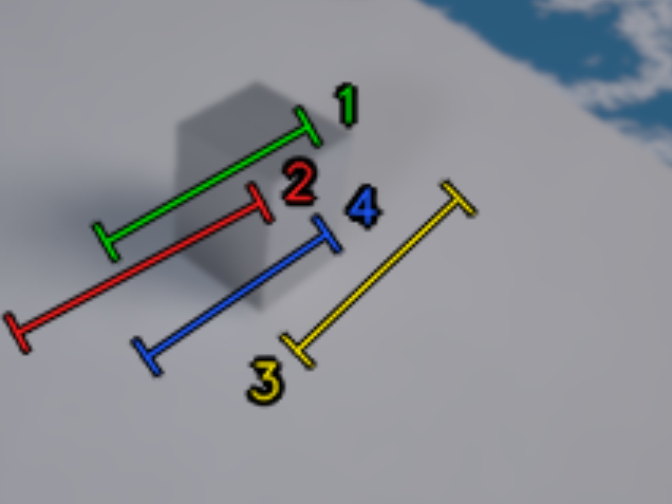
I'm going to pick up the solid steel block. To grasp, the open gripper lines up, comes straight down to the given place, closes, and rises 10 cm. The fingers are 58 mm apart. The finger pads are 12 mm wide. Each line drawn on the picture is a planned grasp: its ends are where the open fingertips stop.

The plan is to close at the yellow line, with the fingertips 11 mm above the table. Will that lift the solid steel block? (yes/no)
no
